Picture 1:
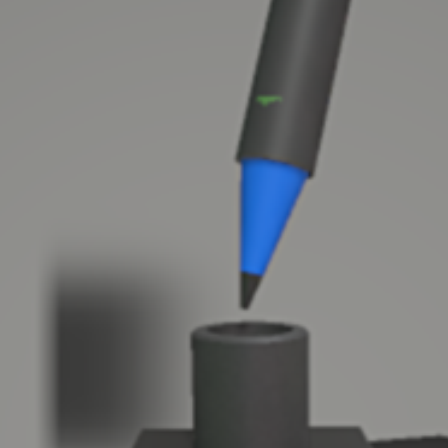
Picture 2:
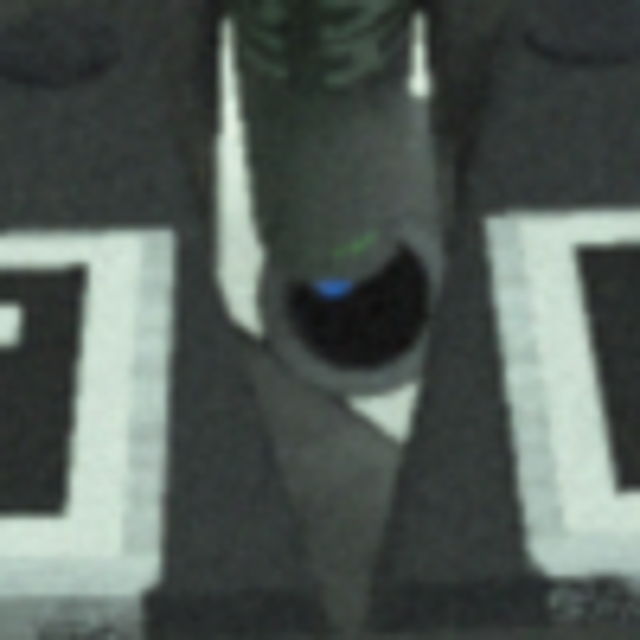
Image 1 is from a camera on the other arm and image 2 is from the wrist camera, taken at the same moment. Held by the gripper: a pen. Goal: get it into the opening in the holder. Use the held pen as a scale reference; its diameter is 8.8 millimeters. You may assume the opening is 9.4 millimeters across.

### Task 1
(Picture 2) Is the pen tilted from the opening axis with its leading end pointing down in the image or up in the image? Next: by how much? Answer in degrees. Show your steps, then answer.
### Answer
Leading end at [332, 290]
30 mm back along its center line: [325, 125]
If it were straight, that would be at [330, 289]
The difference has a component of 165.4 px up in the image
At about 19.69 px/mm, that's 165.4 / 19.69 = 8.4 mm
Its tail end leans asin(8.4 / 30) = 16° that way, so its leading end points down in the image
Answer: down, 16°

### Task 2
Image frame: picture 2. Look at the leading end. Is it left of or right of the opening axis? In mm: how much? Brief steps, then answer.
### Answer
Leading end at [332, 290], opening at [358, 298]
Gap along the axis ≈ 1.9 mm
Pushed straight in, it lands at [332, 290]
Its miss has a component of 25.7 px left
Scale that way ≈ 16.04 px/mm
Offset = 25.7 / 16.04 = 1.6 mm
Answer: left, 1.6 mm
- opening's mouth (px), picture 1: [249, 329]
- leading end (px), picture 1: [244, 309]
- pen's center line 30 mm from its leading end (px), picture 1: [300, 47]
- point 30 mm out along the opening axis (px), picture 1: [246, 46]
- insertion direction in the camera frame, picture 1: [0.01, 0.96, 0.29]
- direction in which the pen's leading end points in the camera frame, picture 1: [-0.21, 0.97, 0.11]
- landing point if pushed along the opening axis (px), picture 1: [244, 327]

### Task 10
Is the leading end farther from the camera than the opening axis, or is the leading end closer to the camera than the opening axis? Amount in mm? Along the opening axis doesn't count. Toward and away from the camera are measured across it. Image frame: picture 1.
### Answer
farther, 1.6 mm

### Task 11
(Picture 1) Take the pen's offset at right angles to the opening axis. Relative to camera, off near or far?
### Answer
Far
